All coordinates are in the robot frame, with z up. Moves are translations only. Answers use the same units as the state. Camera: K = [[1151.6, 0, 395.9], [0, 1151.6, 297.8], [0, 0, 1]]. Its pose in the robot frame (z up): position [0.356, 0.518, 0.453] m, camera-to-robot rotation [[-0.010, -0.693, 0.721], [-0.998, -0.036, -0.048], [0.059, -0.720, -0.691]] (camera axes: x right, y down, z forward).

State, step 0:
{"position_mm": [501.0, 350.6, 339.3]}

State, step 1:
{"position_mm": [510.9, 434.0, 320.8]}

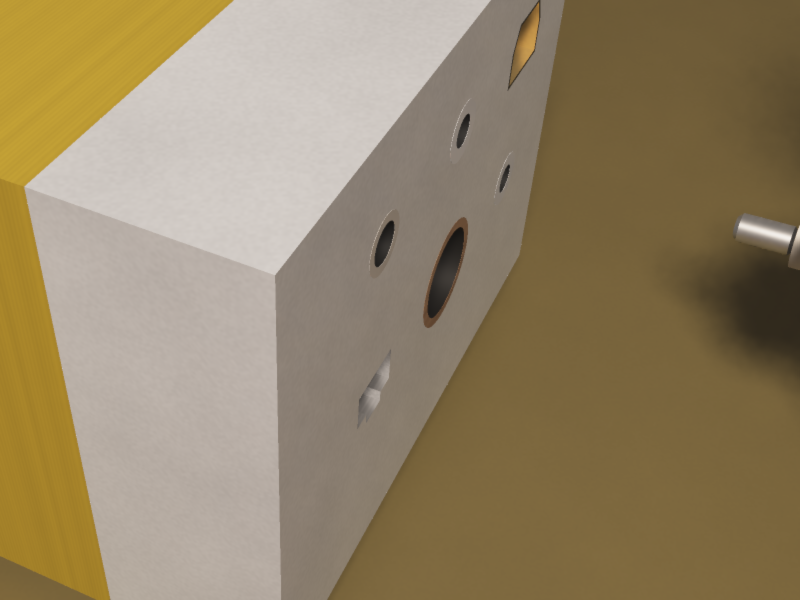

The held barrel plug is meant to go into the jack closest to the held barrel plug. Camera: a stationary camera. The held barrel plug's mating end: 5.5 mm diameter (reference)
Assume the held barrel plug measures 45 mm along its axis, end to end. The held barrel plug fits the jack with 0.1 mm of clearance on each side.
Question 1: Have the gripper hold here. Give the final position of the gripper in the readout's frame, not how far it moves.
[510.9, 434.0, 320.8]
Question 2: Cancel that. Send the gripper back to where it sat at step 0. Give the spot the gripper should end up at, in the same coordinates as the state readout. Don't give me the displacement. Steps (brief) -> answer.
Now at [510.9, 434.0, 320.8]
Move by [-9.9, -83.4, 18.5]
x: 510.9 - 9.9 = 501.0
y: 434.0 - 83.4 = 350.6
z: 320.8 + 18.5 = 339.3
Answer: [501.0, 350.6, 339.3]
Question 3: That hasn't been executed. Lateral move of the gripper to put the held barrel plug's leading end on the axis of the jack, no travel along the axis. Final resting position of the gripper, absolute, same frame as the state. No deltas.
[506.8, 435.8, 318.9]
